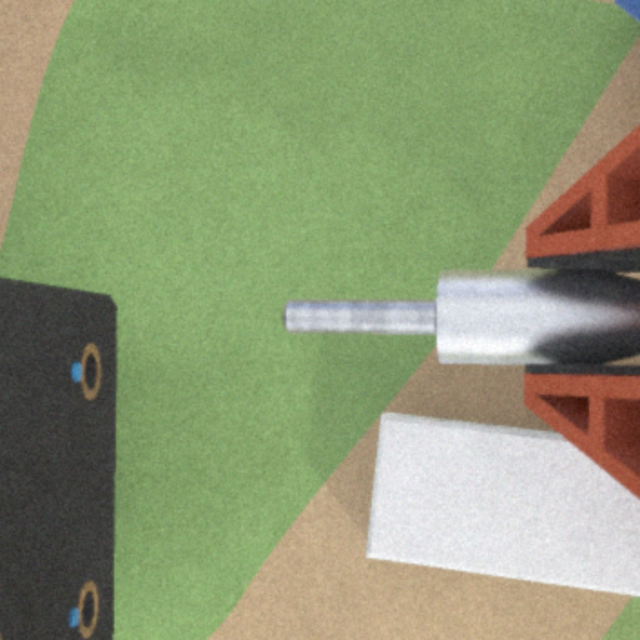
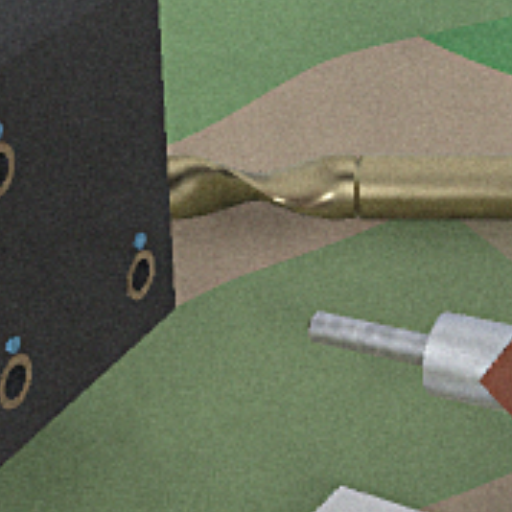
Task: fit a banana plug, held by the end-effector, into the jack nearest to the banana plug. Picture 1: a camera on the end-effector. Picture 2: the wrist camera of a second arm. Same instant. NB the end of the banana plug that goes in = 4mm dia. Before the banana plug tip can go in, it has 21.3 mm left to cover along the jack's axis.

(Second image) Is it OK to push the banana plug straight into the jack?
Not yet. Move the banana plug 1.7 mm up in the image and 9.1 mm towards the camera. Then push it straight in.
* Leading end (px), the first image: (284, 316)
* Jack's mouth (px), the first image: (90, 371)
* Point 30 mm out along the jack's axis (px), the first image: (350, 375)
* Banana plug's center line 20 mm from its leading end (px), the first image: (459, 316)
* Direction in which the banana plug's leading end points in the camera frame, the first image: [-0.98, -0.01, 0.22]
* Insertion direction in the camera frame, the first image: [-0.98, -0.01, 0.22]
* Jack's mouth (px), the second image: (140, 275)
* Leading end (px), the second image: (312, 326)
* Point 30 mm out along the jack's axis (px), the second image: (349, 319)
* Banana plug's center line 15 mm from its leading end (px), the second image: (417, 349)
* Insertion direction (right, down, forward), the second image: [-0.93, -0.12, 0.35]
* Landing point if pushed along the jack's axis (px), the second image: (170, 295)
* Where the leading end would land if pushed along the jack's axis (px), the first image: (109, 315)
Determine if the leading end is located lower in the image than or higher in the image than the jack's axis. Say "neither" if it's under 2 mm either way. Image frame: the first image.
Higher
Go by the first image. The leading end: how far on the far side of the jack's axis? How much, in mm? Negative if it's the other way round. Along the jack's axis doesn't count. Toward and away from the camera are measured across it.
+6.5
